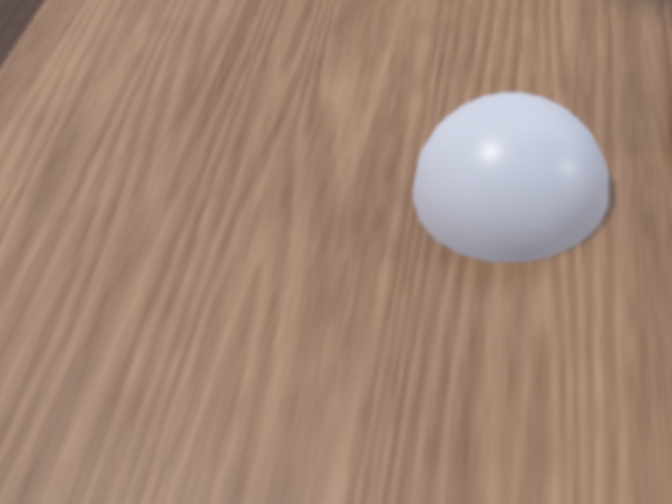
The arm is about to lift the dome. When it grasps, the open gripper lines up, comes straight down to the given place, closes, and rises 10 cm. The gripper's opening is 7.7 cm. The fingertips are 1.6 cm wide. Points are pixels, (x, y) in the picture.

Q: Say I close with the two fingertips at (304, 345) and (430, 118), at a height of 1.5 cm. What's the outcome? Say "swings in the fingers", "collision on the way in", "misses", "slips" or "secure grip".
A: collision on the way in
